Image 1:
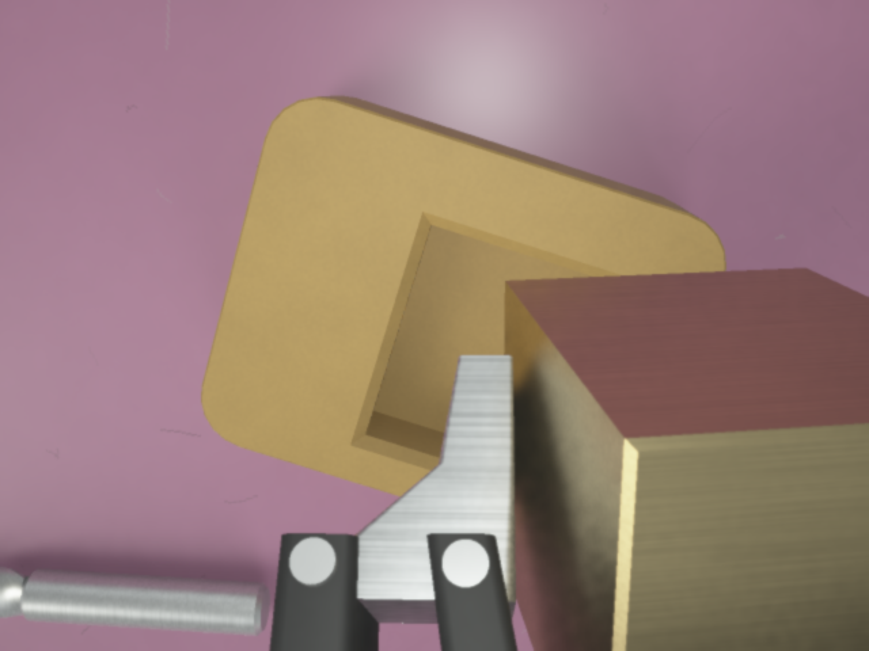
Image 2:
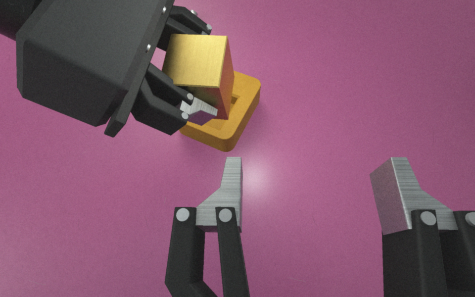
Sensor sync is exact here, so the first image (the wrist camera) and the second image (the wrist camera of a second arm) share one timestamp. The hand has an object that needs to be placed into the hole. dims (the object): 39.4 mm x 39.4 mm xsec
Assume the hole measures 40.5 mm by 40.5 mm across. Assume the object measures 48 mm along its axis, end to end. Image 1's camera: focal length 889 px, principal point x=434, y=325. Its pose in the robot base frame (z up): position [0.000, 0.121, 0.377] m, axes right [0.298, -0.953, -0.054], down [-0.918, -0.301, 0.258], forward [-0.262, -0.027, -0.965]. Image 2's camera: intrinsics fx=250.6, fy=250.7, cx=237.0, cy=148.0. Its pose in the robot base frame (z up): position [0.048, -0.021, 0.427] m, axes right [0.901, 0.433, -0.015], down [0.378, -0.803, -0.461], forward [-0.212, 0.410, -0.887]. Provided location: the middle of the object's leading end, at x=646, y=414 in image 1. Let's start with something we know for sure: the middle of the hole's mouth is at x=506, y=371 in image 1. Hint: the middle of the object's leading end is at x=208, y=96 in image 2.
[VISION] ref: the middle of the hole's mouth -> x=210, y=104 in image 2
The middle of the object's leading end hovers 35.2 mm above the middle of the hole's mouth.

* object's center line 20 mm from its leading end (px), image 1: x=707, y=485
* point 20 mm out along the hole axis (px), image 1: x=509, y=411
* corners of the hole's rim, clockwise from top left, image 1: x=430, y=226, x=658, y=299, x=576, y=505, x=363, y=438
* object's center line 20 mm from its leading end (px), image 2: x=202, y=83
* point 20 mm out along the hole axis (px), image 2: x=208, y=91
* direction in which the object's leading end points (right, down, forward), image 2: [0.08, 0.31, 0.95]
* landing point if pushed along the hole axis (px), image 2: x=212, y=120
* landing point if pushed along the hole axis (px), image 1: x=610, y=342
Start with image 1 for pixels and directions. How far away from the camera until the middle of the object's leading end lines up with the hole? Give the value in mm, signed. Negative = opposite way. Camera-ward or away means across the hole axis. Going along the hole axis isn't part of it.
0.2
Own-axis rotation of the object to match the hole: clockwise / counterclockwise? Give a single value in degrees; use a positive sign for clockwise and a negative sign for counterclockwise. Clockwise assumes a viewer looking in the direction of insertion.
18
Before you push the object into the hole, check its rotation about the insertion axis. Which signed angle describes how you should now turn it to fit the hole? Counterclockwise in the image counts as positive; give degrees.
-18°
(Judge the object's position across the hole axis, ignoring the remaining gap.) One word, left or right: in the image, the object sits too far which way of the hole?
right
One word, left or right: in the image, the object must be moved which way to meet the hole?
left
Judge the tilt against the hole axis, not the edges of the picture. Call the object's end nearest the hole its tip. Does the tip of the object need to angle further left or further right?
Further right
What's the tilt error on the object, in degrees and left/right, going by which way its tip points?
9° left
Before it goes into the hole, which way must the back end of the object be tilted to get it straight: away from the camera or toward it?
The back end must be tilted 5° toward the camera.
